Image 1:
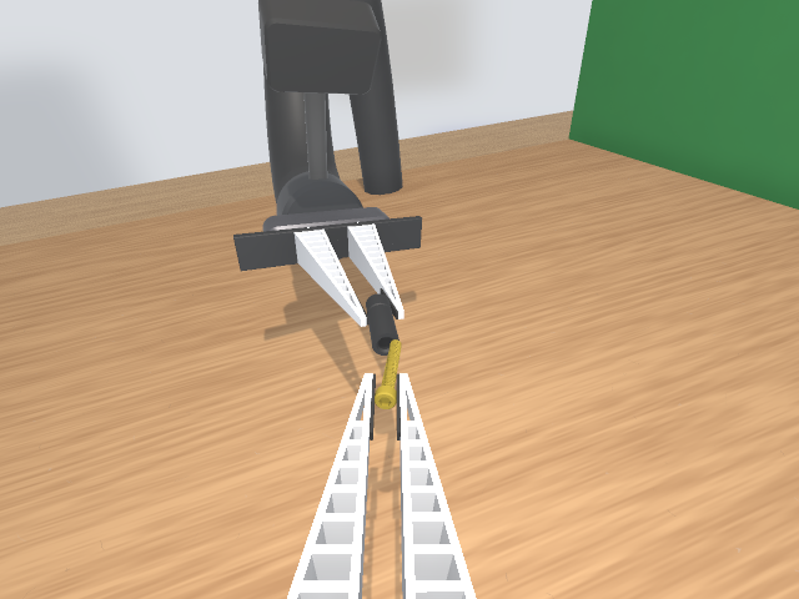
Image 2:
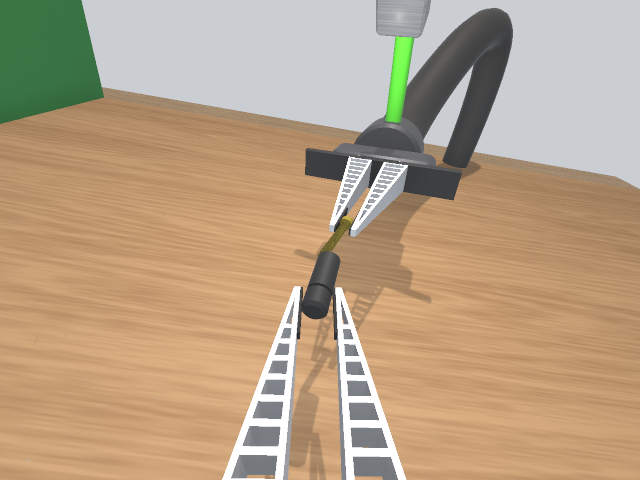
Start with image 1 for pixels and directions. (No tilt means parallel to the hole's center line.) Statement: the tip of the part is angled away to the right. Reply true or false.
true
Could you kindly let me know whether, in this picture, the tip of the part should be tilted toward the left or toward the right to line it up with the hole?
The tip should be tilted toward the left.
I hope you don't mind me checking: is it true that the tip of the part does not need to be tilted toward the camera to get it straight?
No
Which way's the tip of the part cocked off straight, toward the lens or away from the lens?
Away
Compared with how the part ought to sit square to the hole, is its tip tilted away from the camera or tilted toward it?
Away from the camera
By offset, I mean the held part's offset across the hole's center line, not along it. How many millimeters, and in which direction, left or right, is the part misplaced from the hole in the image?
4.2 mm, right
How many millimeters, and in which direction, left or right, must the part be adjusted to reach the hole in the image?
4.2 mm, left
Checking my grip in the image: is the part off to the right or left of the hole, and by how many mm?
Right, 4.2 mm
